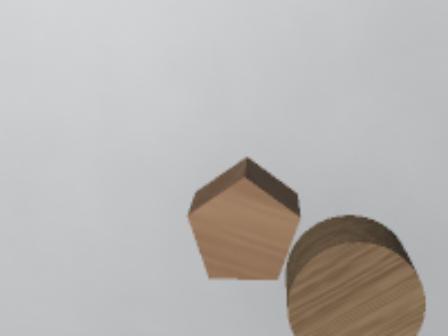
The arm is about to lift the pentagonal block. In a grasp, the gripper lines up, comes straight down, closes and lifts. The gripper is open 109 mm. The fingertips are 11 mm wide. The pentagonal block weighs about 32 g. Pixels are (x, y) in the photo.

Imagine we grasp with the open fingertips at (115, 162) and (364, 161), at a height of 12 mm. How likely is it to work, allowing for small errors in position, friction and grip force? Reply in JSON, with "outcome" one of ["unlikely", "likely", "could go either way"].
{"outcome": "unlikely"}
